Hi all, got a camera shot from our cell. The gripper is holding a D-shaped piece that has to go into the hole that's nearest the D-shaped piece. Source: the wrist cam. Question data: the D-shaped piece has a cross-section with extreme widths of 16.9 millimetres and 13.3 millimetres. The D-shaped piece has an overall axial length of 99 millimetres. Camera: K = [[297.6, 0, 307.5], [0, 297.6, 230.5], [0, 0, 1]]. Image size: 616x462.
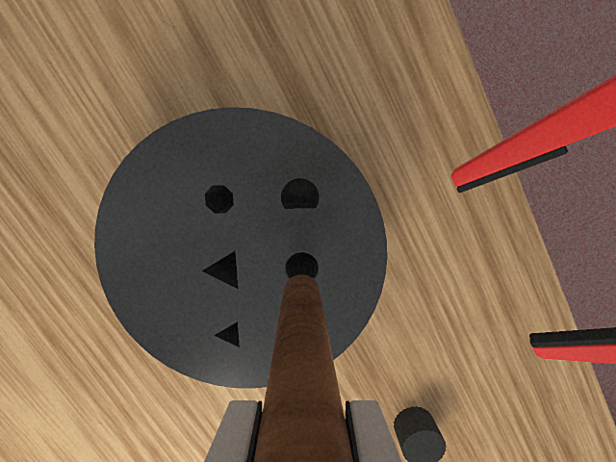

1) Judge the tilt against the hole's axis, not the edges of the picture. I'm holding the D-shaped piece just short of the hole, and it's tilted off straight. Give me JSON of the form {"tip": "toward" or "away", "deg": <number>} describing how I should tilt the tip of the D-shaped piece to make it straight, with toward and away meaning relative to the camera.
{"tip": "toward", "deg": 4}
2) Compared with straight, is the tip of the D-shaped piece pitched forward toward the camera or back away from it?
The tip is pitched back away from the camera.
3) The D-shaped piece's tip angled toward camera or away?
away
